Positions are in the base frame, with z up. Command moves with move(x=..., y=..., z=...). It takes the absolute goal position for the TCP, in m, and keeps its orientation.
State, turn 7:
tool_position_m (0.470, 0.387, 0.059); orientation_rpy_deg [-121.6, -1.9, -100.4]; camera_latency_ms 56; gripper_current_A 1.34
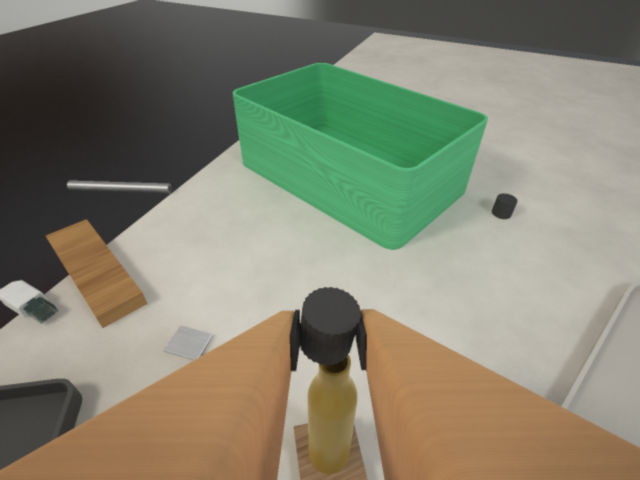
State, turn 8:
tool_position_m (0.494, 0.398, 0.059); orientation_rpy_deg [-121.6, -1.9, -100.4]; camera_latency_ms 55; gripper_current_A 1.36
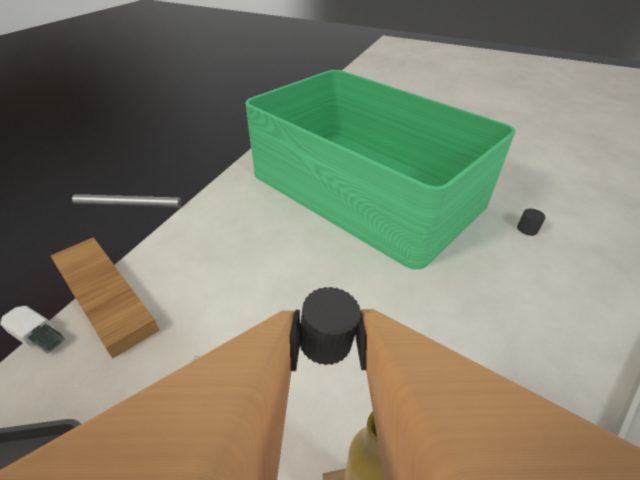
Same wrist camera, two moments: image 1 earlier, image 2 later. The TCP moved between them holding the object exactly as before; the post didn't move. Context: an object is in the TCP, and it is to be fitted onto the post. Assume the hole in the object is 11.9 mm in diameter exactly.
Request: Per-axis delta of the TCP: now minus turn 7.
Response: (0.024, 0.011, 0.000)
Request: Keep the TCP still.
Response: move(x=0.494, y=0.398, z=0.059)
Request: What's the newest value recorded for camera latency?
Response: 55 ms
